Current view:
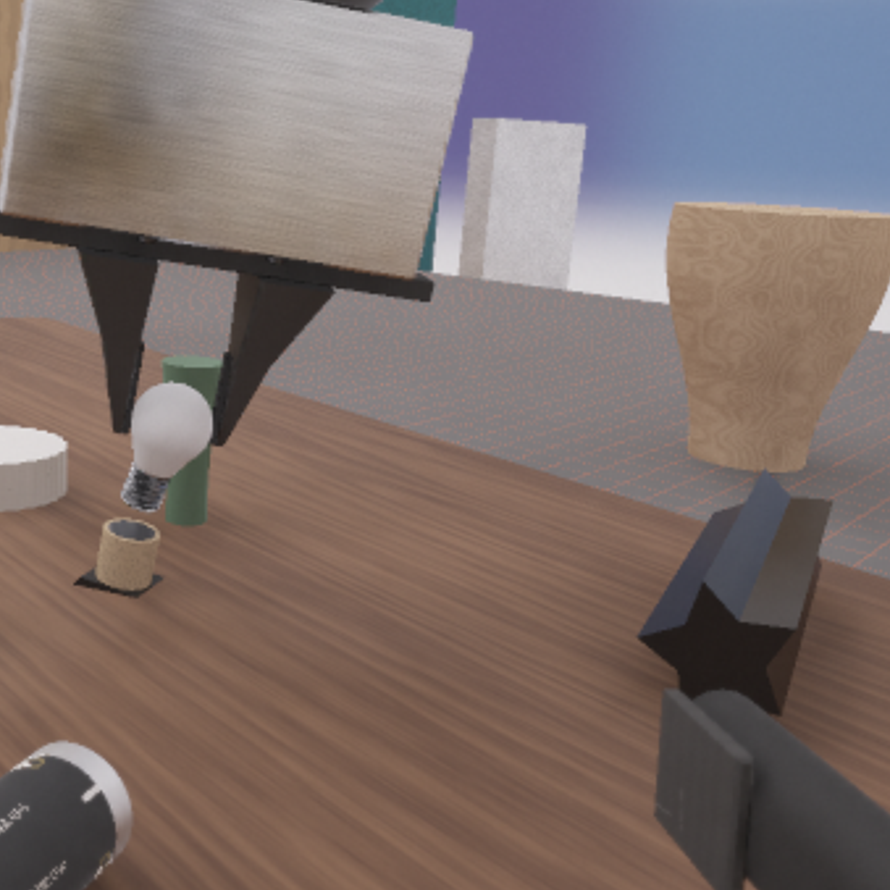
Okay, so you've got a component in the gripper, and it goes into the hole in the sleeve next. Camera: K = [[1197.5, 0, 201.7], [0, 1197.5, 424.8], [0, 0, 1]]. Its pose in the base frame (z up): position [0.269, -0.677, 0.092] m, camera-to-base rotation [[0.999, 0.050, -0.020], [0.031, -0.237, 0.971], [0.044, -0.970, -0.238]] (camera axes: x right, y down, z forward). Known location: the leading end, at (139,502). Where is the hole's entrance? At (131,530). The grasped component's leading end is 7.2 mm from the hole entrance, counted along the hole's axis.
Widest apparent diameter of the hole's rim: 48 px
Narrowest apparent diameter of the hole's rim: 19 px
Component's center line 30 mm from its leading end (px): (176,411)
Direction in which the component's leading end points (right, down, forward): [-0.36, 0.86, 0.36]
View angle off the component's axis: 64°

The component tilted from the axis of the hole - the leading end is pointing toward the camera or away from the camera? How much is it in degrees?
Away, 5°

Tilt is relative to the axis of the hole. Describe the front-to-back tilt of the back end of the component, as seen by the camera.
Leaning toward the camera

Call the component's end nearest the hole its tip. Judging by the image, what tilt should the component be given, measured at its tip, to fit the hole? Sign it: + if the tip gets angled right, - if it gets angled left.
11°

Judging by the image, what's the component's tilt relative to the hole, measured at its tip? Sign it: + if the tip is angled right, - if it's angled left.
-11°

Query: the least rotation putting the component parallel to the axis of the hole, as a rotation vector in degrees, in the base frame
[-5, -11, 0]

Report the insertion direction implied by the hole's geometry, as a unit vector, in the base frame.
[-0.14, 0.06, -0.99]

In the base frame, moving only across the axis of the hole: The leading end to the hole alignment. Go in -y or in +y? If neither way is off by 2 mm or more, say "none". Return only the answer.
-y
